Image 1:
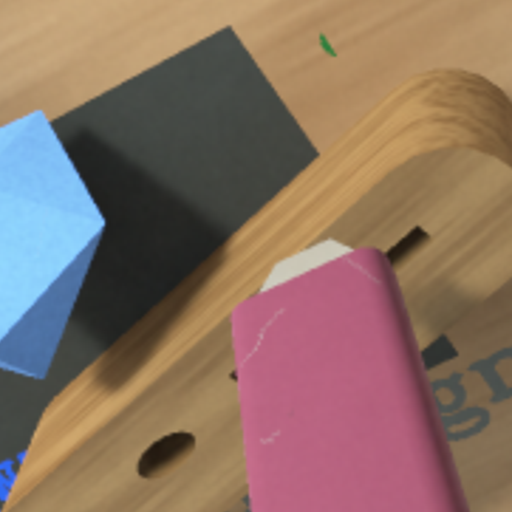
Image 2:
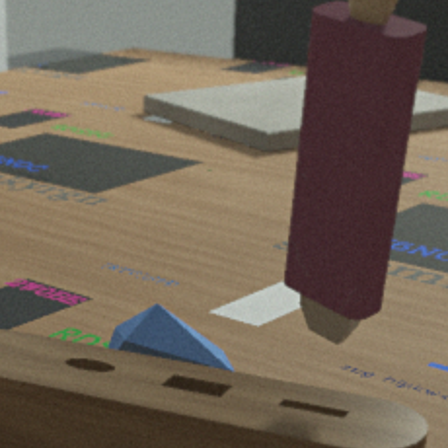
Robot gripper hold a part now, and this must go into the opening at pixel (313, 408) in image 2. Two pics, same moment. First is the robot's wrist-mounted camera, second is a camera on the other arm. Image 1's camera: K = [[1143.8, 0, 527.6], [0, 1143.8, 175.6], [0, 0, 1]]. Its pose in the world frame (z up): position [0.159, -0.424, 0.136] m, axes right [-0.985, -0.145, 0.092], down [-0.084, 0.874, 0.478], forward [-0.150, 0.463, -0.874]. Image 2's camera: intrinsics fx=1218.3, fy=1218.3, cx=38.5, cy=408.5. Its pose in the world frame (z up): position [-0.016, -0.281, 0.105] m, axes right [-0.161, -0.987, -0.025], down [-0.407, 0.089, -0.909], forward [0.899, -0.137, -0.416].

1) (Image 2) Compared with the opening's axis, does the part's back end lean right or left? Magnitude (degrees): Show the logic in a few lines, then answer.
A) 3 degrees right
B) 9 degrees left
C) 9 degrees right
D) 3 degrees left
Tip at (326, 335)
50 mm back along its center line: (366, 38)
If it were straight, that would be at (350, 22)
The difference has a component of 16.1 px right
At about 7.07 px/mm, that's 16.1 / 7.07 = 2.3 mm
Its back end leans asin(2.3 / 50) = 3° that way, so its tip points left
Answer: A
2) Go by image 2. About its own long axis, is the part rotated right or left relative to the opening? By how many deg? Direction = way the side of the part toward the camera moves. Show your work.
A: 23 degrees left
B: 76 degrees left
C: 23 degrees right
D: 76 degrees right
Across its tip, its midline runs from (311, 328) to (340, 343)
Matched to the opening, that would run from (307, 331) to (344, 340)
So it's rolled about 23° left
Answer: A
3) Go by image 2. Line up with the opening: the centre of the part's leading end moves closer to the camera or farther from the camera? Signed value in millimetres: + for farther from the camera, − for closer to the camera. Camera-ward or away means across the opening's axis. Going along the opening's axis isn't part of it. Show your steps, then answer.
Image 2: tip at (326, 335), opening at (313, 408)
Image 1: tip at (306, 256), opening at (393, 261)
Let g be the gap along the axis, d the offset away from image 2's camera, and s the offset to the right in image 2
s ≈ 1.1 mm
In image 2 it looks 12.2 mm out along the axis: 0.91 g + 0.41 d = 12.2
In image 1 it looks -9.3 mm across the axis (right is positive): -0.89 d + 0.45 s = -9.3
Solving: g = 8.4 mm, d = 11.0 mm
Answer: -11.0
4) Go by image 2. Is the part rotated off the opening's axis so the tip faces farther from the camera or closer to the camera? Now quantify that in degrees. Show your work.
If it were straight, the part would be seen about 69° from end-on
It's seen about 58° from end-on
Its back end leans 69 - 58 = 11° closer to the camera, so its tip points farther from the camera
Answer: Farther, 11 degrees
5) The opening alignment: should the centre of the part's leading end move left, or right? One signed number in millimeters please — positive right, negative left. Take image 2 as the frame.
-1.1
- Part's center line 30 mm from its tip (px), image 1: (347, 454)
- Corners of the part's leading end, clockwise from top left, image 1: (276, 263), (330, 238), (336, 248), (282, 273)
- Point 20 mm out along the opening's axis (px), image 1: (391, 367)
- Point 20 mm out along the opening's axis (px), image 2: (322, 290)
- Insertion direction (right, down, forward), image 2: [0.02, 0.91, 0.42]
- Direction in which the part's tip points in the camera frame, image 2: [0.02, 0.81, 0.59]
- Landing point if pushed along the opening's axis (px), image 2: (322, 382)
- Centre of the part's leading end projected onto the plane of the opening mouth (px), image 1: (312, 216)
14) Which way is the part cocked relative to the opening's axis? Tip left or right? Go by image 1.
Left
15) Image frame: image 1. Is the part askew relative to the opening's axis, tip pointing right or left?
Left
